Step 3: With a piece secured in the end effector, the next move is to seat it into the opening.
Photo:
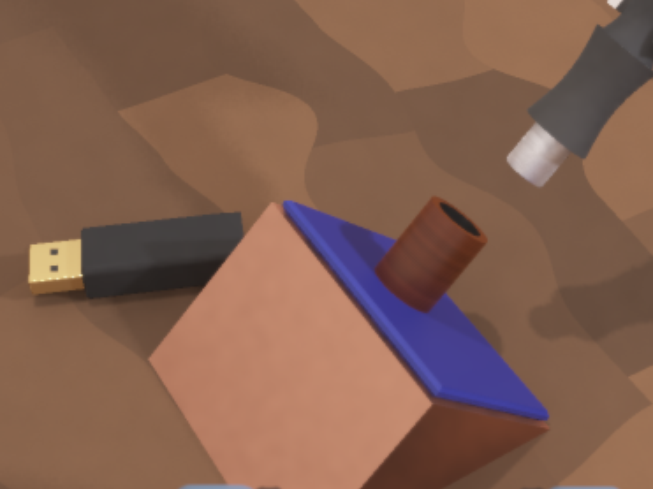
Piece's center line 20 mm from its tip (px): (584, 99)
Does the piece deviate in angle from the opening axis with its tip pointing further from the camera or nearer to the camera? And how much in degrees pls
1° further
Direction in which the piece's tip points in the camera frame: [-0.62, 0.75, 0.24]
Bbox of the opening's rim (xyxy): [439, 202, 480, 236]
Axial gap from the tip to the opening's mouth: 16.1 mm
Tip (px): (523, 172)
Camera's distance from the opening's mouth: 27.4 cm
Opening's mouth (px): (459, 219)
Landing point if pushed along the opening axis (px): (476, 230)
